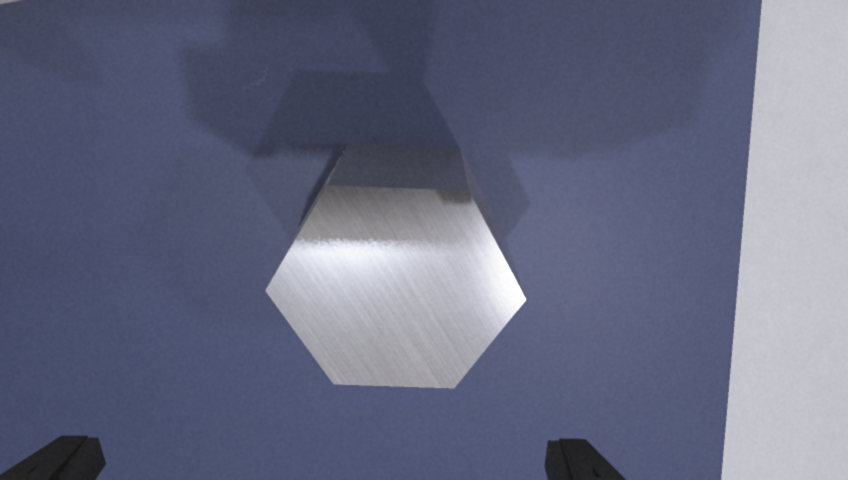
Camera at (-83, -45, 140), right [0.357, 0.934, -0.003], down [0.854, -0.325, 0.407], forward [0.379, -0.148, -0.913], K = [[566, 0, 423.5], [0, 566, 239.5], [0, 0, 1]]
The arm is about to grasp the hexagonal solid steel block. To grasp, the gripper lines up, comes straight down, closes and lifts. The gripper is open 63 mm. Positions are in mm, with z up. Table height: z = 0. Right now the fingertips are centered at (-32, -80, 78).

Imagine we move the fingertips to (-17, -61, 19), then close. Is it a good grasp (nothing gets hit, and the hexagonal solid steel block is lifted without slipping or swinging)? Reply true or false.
false

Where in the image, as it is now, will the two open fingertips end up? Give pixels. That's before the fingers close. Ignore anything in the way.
(330, 290) and (589, 292)

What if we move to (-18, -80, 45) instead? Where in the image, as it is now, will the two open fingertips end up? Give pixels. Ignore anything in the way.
(227, 376) and (532, 378)

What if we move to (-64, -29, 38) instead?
(370, 67) and (734, 69)

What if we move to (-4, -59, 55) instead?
(342, 432) and (667, 434)

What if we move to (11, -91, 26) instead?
(266, 430) and (509, 431)

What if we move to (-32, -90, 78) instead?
(41, 469) and (474, 471)

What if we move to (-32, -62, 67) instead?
(238, 363) and (640, 366)

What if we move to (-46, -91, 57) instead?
(65, 313) and (433, 316)
